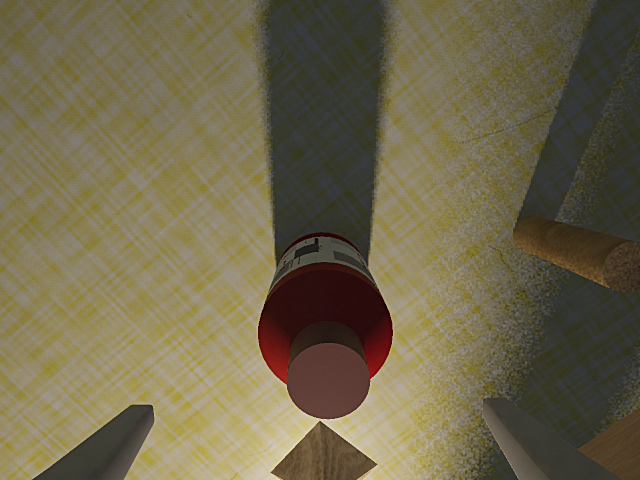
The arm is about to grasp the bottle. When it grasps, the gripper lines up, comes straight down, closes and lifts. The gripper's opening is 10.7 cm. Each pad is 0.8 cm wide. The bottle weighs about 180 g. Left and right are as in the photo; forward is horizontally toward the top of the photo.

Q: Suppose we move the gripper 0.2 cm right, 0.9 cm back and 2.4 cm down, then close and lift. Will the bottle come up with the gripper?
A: No.

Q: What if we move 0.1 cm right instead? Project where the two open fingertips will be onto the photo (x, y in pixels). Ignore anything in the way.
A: [158, 414] and [486, 408]

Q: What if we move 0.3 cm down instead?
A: [157, 407] and [478, 400]

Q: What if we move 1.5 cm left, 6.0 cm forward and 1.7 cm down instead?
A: [115, 221] and [432, 216]
